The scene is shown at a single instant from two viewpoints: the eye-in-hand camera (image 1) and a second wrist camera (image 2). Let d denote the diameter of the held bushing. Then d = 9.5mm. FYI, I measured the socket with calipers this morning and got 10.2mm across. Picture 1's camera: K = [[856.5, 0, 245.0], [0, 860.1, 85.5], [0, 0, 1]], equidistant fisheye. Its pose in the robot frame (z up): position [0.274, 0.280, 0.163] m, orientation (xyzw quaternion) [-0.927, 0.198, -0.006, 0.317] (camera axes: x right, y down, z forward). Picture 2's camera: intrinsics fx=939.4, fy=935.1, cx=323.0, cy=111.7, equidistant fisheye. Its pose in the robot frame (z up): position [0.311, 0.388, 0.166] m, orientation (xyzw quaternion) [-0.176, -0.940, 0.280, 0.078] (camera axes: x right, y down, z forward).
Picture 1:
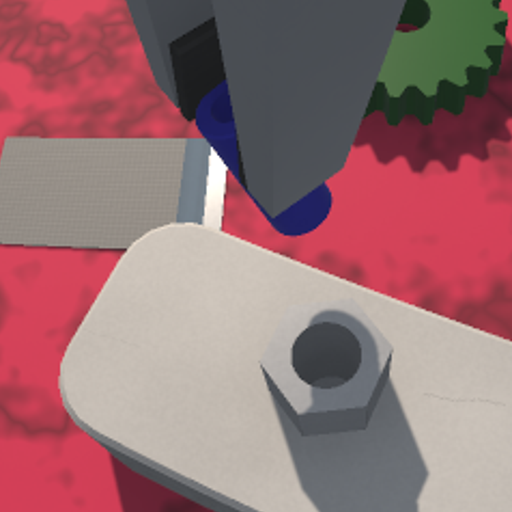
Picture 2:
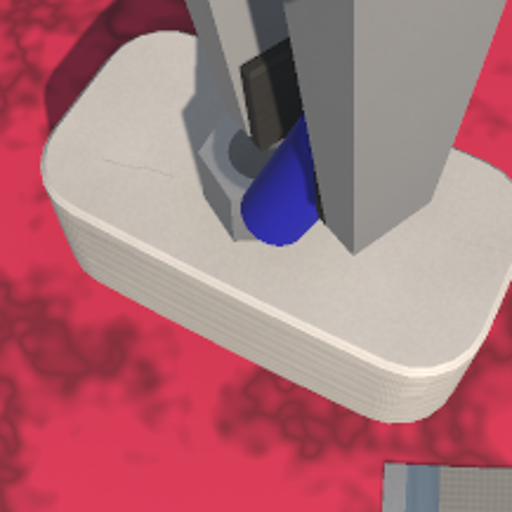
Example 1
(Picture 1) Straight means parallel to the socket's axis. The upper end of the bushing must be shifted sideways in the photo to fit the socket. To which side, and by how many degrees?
Right, 16.9°
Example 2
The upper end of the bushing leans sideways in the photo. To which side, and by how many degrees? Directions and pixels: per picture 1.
Left, 16.9°
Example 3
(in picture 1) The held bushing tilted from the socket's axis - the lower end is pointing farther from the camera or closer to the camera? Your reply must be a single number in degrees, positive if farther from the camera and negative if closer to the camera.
-6.5
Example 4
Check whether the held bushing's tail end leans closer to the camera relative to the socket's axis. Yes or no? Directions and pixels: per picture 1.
No
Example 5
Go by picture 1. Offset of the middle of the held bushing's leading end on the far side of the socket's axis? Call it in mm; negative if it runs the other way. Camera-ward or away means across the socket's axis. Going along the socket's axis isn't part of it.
17.6
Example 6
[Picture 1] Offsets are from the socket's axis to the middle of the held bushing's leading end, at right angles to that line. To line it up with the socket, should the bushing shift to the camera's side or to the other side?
the camera's side
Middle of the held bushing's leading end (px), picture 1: [299, 206]
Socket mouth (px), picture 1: [326, 355]
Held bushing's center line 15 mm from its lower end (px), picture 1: [257, 145]
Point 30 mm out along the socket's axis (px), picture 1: [318, 271]
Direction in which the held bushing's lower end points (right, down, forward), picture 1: [0.40, 0.61, 0.68]
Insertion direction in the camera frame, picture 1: [0.11, 0.59, 0.80]
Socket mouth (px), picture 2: [261, 150]
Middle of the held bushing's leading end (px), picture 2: [275, 211]
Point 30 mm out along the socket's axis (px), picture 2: [260, 27]
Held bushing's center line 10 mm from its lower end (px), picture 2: [300, 182]
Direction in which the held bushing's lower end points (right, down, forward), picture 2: [-0.34, 0.45, 0.83]
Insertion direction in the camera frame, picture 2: [-0.05, 0.55, 0.83]
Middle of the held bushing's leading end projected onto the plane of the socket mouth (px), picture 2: [275, 255]
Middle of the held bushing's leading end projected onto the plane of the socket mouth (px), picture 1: [305, 247]
